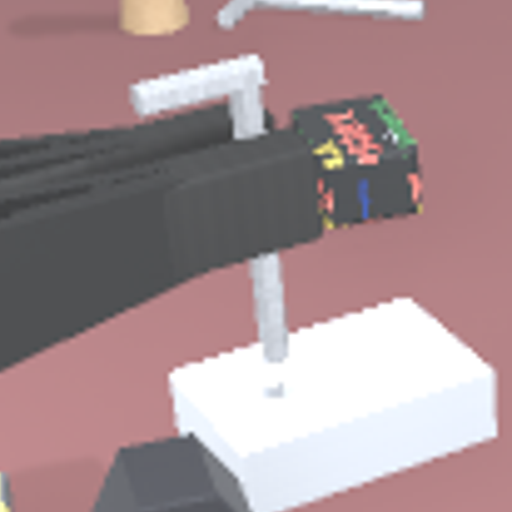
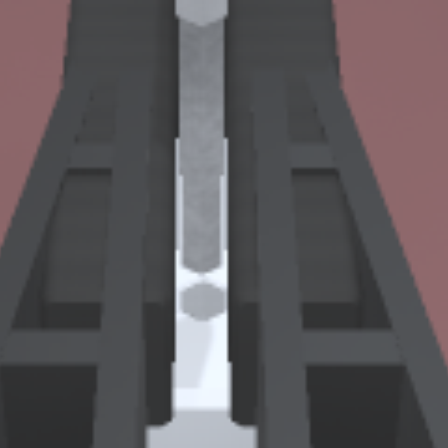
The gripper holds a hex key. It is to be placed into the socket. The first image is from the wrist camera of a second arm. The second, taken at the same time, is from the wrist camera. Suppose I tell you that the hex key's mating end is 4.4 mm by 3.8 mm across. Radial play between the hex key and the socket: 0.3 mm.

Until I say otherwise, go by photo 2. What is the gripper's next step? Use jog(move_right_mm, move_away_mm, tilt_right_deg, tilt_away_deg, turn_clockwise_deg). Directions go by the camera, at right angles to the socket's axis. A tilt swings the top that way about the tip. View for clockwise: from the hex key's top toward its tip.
jog(0.2, 0.0, 0, 0, 0)
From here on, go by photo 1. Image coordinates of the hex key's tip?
[276, 357]
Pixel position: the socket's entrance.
[280, 390]
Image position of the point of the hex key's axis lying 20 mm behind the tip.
[261, 230]
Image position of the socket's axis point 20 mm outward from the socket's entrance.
[266, 266]
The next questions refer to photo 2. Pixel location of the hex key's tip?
[201, 259]
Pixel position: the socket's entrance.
[203, 298]
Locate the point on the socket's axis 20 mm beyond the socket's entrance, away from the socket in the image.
[203, 141]
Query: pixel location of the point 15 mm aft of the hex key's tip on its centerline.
[201, 139]
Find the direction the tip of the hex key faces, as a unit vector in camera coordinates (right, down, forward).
[0.00, 0.83, 0.55]
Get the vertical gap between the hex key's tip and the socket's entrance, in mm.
5
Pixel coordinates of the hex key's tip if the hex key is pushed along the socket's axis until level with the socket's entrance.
[201, 298]
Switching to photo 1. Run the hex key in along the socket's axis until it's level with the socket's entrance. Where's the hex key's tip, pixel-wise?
[279, 389]
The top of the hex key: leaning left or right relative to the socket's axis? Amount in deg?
0°
